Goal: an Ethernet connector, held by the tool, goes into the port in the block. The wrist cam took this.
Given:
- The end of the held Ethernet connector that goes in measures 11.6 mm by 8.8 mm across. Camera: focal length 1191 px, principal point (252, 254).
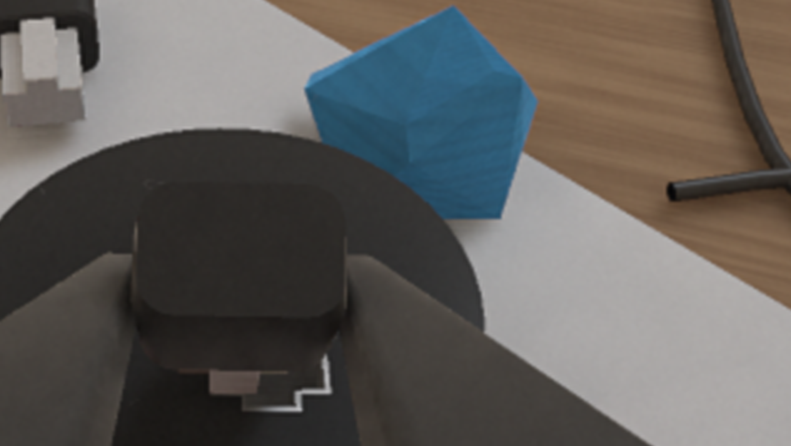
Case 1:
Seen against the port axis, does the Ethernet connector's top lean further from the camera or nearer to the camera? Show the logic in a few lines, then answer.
If it were straight, the Ethernet connector would be seen about 39° from end-on
It's seen about 13° from end-on
Its top leans 39 - 13 = 26° nearer to the camera, so its tip points further from the camera
Answer: Nearer

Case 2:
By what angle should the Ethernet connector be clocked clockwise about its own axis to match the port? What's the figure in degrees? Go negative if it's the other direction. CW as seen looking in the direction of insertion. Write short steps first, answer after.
Across its tip, its midline runs from (179, 342) to (286, 344)
Matched to the port, that would run from (179, 344) to (286, 343)
So it's rolled about 2° clockwise
Answer: -2

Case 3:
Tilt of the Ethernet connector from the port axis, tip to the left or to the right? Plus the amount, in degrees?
Left, 2 degrees

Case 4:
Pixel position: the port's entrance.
(269, 365)

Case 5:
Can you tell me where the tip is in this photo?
(233, 343)

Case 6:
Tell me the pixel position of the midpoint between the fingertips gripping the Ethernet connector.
(237, 278)

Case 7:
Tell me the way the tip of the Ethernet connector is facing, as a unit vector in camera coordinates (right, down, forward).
[-0.03, 0.29, 0.96]

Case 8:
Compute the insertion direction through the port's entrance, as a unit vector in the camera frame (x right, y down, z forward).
[-0.02, 0.69, 0.72]

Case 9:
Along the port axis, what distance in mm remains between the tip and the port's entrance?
3.7 mm

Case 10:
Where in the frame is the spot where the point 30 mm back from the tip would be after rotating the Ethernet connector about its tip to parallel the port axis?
(234, 132)

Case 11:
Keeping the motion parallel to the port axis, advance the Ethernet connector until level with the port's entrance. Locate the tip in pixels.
(233, 364)

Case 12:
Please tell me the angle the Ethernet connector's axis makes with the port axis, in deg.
27 degrees
